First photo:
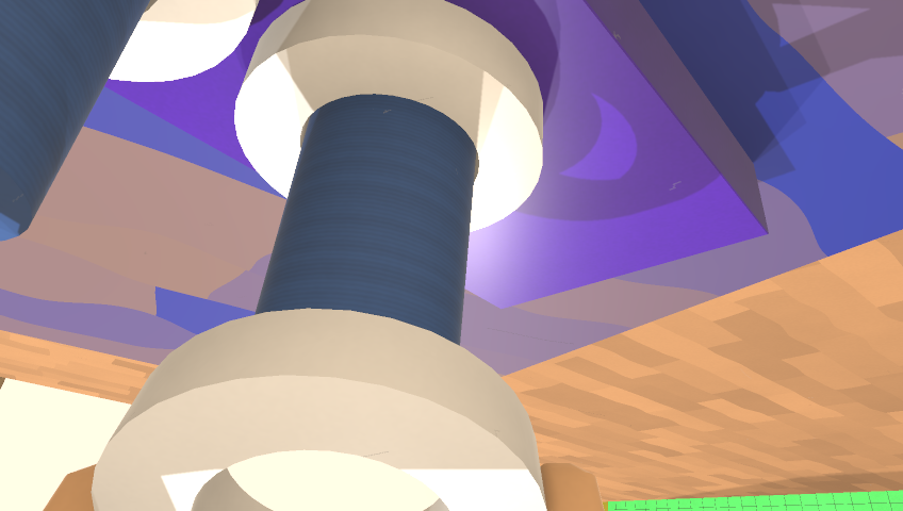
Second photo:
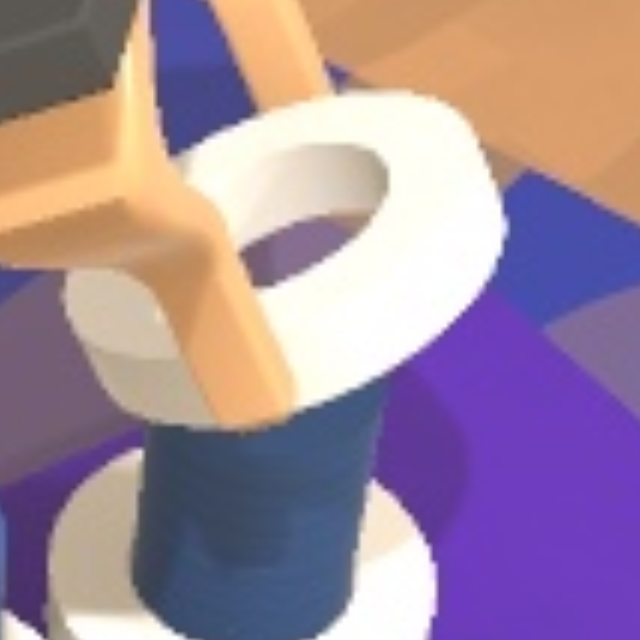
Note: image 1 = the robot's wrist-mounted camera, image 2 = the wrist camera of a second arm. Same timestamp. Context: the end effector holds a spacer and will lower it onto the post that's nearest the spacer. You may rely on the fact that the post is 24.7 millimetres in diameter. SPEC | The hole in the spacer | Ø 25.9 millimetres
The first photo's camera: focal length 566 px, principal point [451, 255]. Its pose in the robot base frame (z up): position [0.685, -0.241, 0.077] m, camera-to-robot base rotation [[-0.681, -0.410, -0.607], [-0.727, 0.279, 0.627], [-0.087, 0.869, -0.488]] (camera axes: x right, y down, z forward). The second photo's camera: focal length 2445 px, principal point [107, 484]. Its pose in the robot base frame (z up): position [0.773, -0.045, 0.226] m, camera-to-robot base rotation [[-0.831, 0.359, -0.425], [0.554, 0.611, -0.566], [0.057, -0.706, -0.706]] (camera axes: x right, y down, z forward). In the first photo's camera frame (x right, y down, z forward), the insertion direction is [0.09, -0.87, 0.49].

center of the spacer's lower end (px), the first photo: [340, 461]
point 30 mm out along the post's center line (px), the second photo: [301, 140]
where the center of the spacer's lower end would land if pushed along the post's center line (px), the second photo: [284, 374]
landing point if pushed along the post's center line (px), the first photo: [357, 359]
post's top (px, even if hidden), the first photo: [355, 355]
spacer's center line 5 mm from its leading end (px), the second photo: [278, 248]
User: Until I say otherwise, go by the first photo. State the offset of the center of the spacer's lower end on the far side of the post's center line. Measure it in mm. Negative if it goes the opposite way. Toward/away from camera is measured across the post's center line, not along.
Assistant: 1
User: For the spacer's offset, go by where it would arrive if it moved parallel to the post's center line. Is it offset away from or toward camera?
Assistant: Away
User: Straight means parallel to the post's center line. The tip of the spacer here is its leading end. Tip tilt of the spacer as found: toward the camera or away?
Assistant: As found, the tip is tilted 28.2° away from the camera.
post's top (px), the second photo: [269, 372]
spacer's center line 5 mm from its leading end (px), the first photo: [332, 502]
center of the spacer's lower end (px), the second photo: [296, 287]
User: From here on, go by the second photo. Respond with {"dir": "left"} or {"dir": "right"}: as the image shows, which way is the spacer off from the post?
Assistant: {"dir": "right"}
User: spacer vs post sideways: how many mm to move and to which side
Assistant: 2 mm, left
